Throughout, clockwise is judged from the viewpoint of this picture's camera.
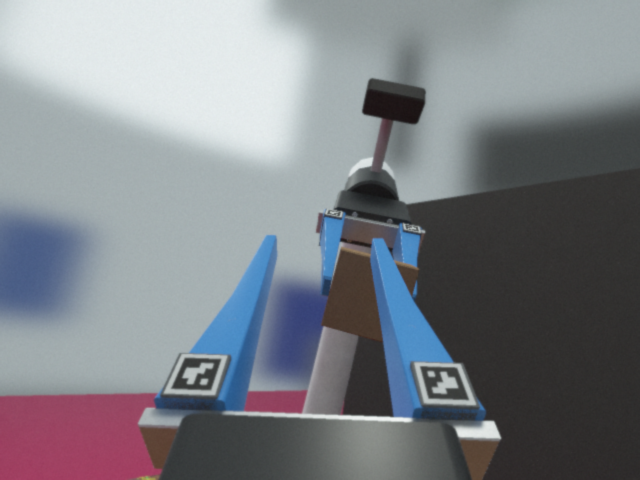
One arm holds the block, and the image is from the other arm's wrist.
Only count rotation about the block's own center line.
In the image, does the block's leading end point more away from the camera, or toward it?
Toward
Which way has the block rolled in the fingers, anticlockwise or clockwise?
Clockwise
